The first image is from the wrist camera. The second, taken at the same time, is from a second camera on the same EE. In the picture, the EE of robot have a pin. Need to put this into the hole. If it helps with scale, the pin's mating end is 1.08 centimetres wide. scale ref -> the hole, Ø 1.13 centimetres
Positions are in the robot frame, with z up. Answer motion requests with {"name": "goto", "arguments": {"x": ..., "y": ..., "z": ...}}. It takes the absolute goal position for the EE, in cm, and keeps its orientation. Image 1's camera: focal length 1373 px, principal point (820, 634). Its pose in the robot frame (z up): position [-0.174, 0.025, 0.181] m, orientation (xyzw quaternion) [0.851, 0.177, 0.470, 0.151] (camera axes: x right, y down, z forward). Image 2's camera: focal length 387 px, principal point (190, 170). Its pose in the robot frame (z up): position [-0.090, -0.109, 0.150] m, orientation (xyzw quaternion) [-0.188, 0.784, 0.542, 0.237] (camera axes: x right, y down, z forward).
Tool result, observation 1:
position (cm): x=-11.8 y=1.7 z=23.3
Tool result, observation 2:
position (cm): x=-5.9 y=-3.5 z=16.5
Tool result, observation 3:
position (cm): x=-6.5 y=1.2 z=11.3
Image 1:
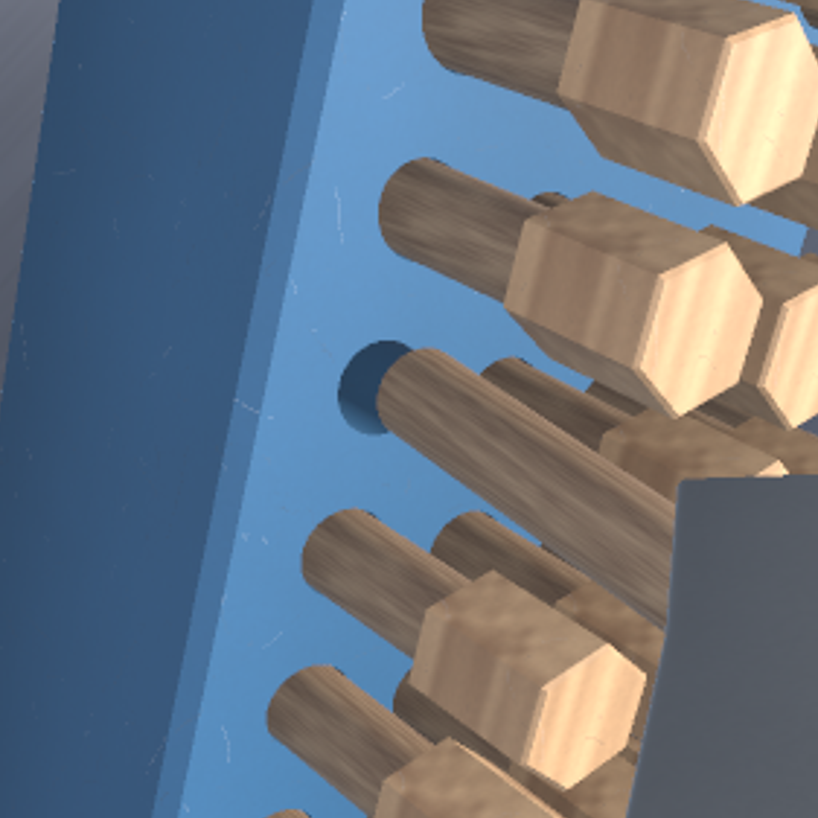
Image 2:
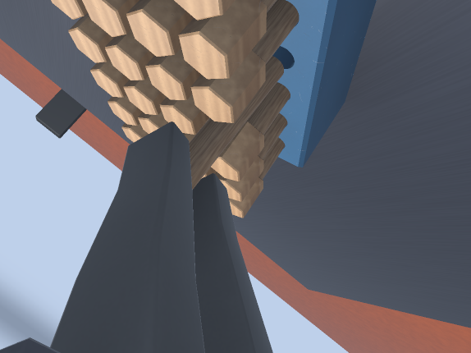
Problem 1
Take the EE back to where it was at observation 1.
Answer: {"name": "goto", "arguments": {"x": -11.8, "y": 1.7, "z": 23.3}}
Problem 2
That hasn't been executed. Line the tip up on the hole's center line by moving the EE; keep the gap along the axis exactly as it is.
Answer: {"name": "goto", "arguments": {"x": -6.6, "y": 1.1, "z": 11.3}}
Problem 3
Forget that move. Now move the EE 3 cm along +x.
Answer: {"name": "goto", "arguments": {"x": -3.5, "y": 1.2, "z": 11.3}}
